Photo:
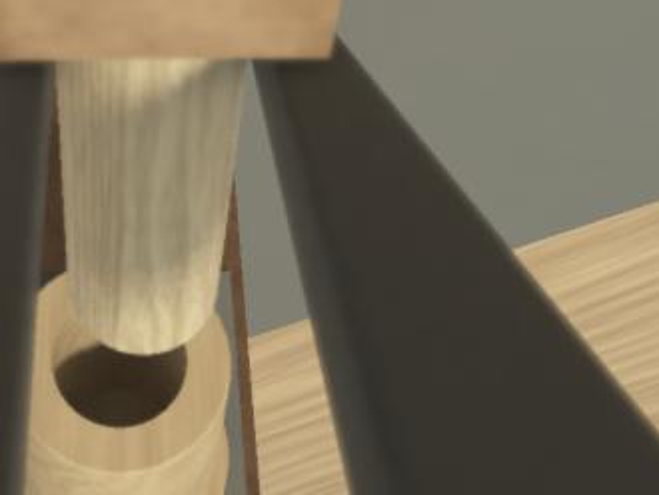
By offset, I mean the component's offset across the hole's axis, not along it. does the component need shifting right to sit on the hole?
no

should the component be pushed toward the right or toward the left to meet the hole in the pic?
toward the left

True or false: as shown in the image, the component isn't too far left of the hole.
True

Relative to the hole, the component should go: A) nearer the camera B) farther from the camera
B
